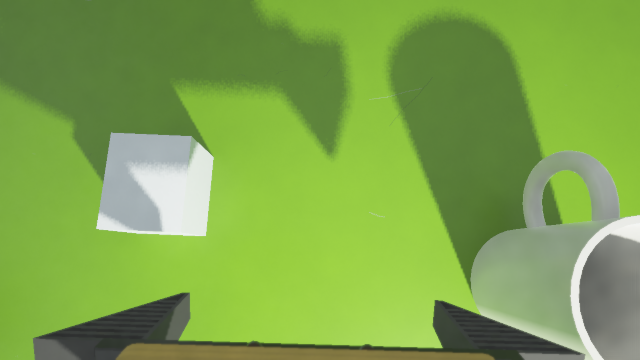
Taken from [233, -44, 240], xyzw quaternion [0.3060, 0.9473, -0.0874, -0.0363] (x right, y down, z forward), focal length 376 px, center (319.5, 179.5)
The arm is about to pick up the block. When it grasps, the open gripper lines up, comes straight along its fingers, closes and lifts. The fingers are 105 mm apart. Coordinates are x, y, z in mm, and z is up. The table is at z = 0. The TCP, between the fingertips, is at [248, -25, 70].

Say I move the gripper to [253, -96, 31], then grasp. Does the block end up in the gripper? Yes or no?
No
